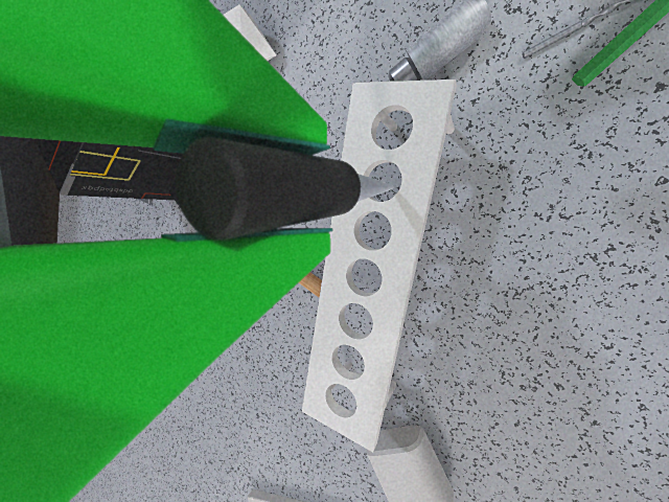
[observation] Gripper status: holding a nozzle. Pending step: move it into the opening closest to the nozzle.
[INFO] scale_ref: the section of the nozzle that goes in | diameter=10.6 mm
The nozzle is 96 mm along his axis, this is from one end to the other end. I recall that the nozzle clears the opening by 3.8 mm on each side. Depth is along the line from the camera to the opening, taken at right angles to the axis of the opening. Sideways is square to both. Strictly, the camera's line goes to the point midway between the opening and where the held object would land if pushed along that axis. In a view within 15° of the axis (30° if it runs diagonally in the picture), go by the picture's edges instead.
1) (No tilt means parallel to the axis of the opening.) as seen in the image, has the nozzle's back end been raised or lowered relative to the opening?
it's been lowered.
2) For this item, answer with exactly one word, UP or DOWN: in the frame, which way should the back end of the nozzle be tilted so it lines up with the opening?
UP
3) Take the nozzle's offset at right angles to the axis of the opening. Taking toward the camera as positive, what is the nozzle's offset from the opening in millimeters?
6 mm
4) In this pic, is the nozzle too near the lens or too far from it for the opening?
Too near
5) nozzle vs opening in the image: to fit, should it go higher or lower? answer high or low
high
